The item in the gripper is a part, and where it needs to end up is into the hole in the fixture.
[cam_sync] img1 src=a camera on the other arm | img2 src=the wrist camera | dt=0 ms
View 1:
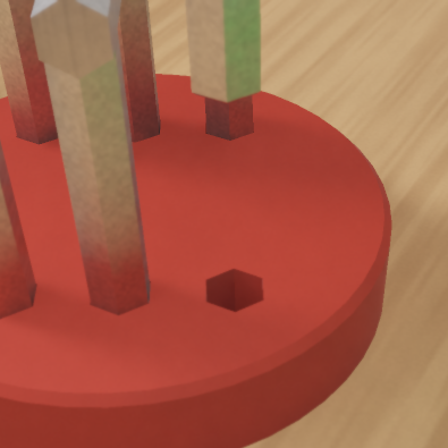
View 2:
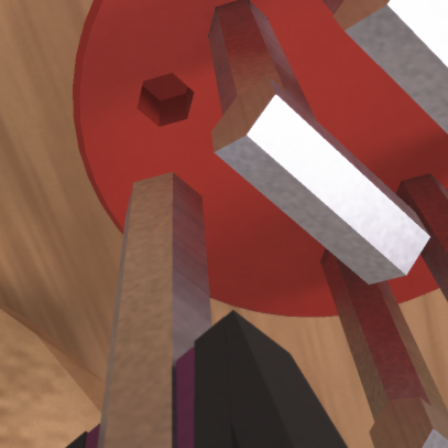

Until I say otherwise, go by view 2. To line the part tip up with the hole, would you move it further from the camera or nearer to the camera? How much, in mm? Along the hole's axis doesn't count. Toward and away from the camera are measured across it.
0 mm
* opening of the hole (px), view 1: (234, 289)
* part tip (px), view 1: (226, 85)
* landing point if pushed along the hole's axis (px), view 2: (165, 100)
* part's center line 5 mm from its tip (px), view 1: (224, 47)
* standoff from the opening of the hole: 33 mm
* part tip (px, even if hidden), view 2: (163, 203)
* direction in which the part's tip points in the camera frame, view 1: [-0.01, 0.66, 0.75]
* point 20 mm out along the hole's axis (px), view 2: (164, 154)
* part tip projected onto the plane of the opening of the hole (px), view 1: (234, 289)
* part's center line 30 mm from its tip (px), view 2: (158, 393)
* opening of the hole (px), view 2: (165, 100)
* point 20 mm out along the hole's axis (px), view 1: (230, 177)

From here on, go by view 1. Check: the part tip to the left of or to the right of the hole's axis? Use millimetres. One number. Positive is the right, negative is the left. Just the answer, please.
0

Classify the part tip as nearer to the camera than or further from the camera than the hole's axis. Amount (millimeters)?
0 mm
